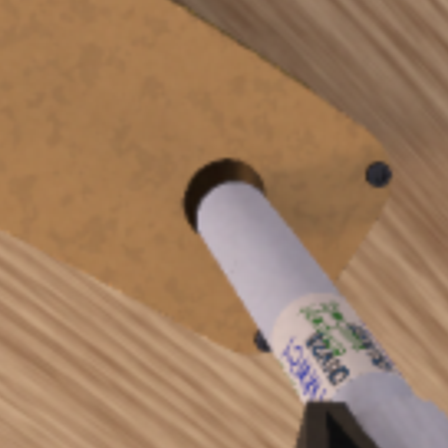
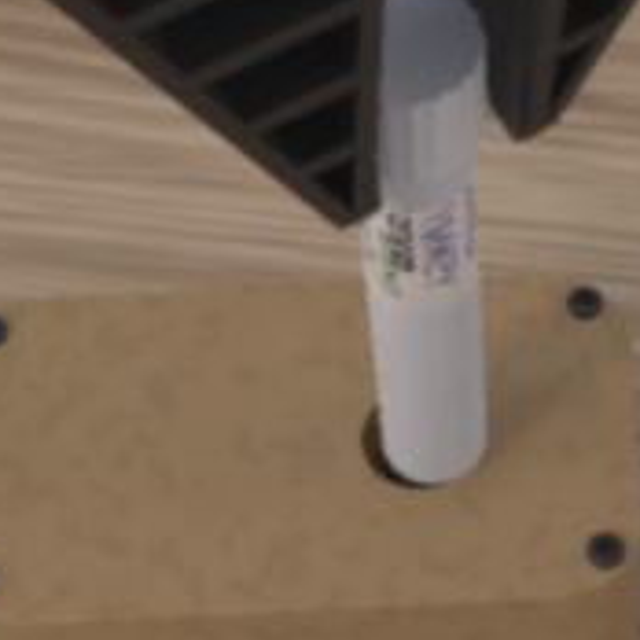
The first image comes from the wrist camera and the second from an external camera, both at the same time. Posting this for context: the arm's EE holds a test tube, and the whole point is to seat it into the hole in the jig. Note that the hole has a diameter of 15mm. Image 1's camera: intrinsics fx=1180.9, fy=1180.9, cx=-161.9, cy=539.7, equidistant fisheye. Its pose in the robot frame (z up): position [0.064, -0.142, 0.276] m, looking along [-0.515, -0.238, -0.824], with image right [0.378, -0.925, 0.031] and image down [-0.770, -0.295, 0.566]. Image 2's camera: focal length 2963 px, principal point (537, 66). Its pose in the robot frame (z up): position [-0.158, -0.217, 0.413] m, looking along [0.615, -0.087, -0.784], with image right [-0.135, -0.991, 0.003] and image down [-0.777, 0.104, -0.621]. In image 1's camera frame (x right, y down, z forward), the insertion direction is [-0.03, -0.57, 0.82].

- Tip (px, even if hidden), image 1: (231, 215)
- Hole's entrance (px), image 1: (224, 200)
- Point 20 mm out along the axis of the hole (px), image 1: (265, 241)
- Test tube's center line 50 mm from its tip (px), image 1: (331, 358)
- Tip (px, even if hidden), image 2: (435, 440)
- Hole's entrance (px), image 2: (420, 437)
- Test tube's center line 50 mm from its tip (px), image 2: (419, 232)
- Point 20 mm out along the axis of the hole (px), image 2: (415, 350)
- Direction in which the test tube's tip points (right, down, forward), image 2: [0.01, 0.57, 0.82]
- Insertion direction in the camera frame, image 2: [0.00, 0.62, 0.78]
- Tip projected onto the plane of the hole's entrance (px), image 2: (435, 446)
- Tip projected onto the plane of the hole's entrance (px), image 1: (228, 212)
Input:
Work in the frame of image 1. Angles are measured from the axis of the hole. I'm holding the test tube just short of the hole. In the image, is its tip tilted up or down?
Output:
Up
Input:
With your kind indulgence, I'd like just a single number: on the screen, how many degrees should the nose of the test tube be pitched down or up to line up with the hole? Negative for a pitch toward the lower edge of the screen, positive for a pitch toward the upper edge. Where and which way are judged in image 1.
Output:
-3°
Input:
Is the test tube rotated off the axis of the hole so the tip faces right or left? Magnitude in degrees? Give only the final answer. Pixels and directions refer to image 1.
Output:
Right, 2°
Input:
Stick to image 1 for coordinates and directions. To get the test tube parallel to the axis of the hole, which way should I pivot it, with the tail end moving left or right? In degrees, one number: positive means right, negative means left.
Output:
2
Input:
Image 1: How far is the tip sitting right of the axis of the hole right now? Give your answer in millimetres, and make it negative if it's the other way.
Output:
1
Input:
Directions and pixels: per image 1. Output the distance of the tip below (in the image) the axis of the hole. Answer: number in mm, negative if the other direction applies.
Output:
2
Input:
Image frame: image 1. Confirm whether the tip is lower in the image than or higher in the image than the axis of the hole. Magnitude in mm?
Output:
Lower, 2 mm
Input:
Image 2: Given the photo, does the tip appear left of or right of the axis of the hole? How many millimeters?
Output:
Right, 2 mm
